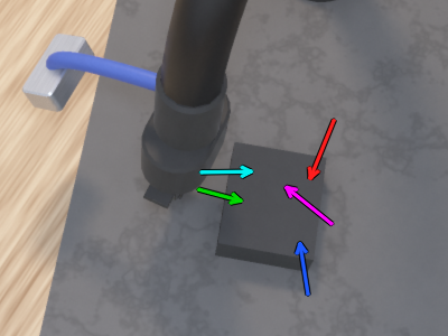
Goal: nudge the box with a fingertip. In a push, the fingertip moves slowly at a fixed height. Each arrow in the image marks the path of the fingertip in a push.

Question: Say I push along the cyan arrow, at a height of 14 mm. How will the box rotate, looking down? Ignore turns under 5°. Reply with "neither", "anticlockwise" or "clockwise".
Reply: clockwise

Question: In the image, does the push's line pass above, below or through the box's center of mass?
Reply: Above it

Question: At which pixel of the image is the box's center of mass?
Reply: (270, 206)

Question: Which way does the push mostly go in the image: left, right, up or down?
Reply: right

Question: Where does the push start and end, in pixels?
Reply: From (201, 172) to (251, 171)
